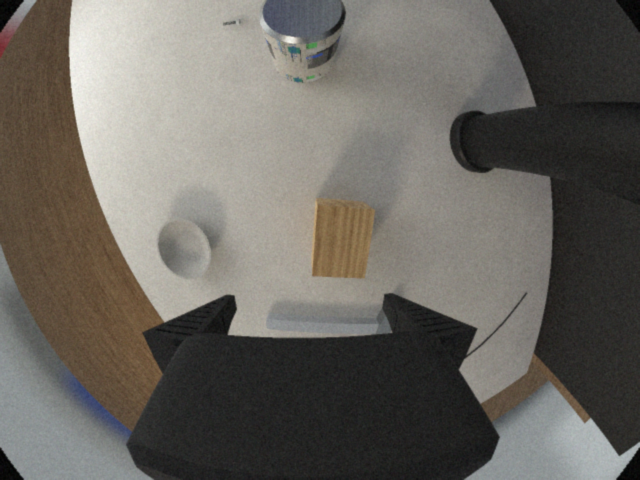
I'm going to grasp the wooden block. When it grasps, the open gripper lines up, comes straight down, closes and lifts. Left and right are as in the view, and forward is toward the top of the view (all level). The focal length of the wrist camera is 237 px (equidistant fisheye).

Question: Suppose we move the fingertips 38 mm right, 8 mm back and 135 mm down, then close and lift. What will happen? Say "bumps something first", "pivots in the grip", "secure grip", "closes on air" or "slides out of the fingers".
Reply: secure grip

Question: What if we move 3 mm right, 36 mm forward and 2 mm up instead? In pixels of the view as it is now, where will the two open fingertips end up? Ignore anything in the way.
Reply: (230, 242) and (396, 242)

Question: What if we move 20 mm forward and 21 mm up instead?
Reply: (217, 288) and (400, 287)

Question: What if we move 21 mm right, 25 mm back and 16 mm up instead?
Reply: (273, 356) and (417, 347)

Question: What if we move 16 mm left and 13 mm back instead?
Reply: (215, 319) and (354, 321)

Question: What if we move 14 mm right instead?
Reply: (260, 303) and (405, 299)

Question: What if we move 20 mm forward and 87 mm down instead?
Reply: (260, 228) and (356, 227)

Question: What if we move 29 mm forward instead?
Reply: (228, 254) and (388, 253)

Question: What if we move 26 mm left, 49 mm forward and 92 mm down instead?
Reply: (231, 194) and (325, 192)
